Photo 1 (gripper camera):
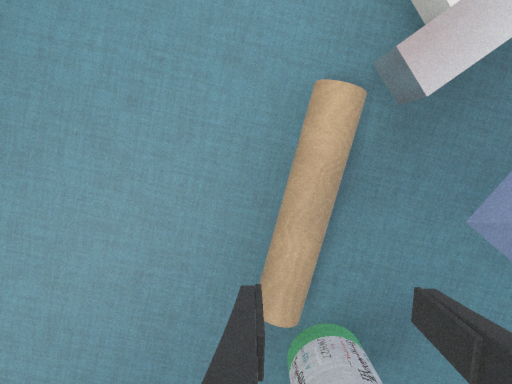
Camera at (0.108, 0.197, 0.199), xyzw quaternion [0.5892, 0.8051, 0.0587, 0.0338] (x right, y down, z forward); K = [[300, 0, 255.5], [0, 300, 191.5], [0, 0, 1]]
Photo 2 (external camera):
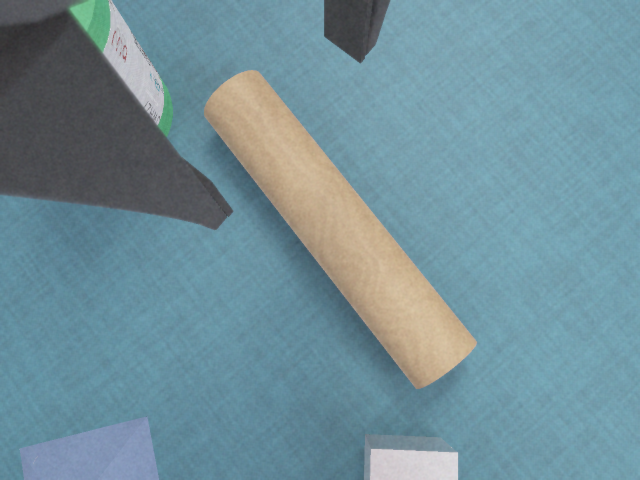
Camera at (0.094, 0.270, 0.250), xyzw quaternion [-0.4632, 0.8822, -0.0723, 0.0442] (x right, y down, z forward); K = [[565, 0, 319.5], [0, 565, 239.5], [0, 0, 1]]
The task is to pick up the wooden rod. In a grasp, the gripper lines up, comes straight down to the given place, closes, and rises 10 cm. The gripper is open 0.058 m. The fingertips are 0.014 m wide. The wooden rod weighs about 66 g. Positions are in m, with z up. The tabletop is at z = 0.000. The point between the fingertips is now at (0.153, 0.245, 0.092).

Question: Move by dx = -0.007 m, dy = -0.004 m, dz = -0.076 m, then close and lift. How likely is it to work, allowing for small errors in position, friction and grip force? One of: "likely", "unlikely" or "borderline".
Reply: borderline

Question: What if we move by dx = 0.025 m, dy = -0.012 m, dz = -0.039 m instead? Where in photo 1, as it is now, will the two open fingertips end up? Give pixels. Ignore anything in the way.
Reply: (221, 299) and (332, 301)

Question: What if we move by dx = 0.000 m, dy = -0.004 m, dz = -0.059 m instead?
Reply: (251, 248) and (351, 250)

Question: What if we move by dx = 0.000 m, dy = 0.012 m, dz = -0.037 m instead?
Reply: (280, 271) and (394, 273)

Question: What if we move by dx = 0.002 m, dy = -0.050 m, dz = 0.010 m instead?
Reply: (120, 280) and (291, 283)

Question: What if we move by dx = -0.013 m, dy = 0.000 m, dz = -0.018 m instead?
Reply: (268, 253) and (401, 255)

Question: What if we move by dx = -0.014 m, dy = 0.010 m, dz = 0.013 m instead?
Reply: (304, 290) and (475, 293)
